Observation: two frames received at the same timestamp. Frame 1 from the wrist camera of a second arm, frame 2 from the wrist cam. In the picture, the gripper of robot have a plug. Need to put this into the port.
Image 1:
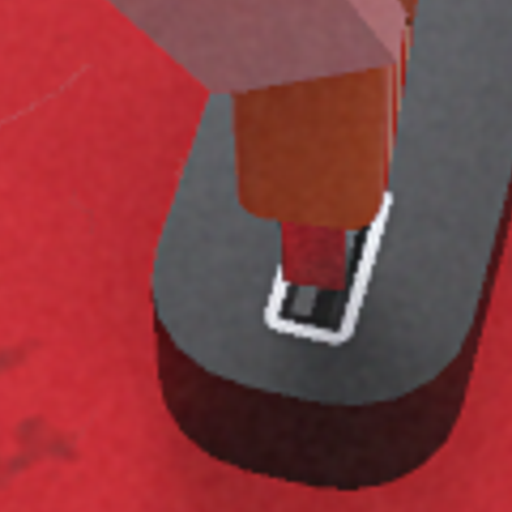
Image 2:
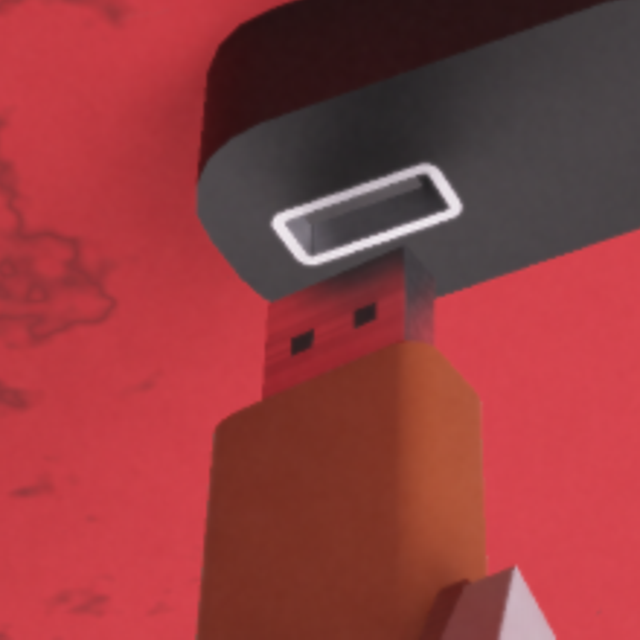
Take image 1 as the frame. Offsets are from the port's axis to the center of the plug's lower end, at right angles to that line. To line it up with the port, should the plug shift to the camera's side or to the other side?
the other side

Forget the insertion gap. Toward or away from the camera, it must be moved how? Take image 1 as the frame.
Away from the camera

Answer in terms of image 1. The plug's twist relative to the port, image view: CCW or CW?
CCW

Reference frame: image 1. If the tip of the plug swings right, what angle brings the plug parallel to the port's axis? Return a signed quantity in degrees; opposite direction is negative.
-1

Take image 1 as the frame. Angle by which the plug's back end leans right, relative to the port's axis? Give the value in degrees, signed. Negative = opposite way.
-1
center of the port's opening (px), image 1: (329, 256)
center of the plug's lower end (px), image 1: (326, 217)
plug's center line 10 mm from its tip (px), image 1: (326, 136)
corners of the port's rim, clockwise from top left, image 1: (318, 182), (380, 196), (339, 334), (276, 319)
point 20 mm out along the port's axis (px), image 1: (334, 99)
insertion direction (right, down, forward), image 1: [-0.02, 0.58, 0.82]
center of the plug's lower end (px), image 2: (351, 289)
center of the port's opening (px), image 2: (367, 214)
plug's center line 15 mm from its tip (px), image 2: (347, 445)
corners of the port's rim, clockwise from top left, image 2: (282, 221), (427, 170), (452, 208), (309, 258)
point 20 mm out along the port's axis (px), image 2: (365, 417)
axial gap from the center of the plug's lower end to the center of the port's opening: 0.73 cm
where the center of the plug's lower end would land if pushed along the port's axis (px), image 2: (352, 220)
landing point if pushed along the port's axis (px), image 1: (324, 271)
